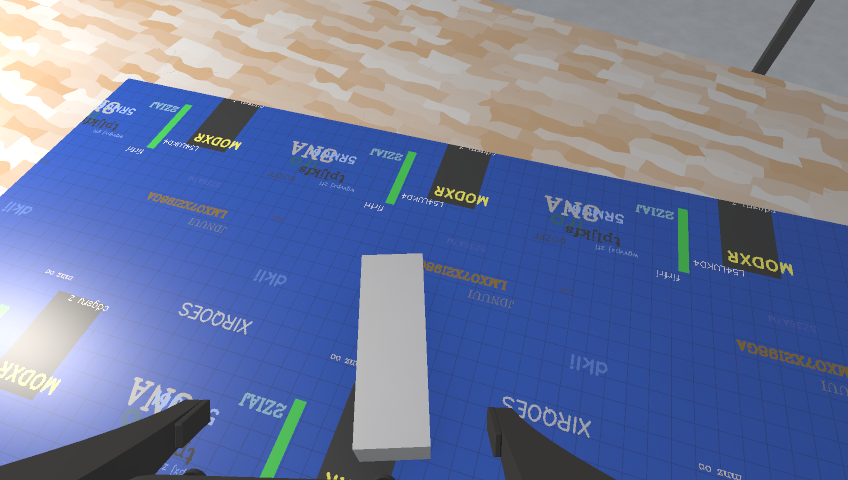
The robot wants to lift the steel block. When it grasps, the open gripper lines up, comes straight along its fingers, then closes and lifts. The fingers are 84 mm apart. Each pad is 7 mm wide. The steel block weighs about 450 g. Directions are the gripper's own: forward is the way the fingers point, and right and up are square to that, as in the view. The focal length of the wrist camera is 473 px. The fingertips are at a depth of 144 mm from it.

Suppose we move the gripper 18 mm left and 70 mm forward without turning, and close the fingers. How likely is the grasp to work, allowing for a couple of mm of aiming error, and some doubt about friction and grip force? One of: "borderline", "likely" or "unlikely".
borderline
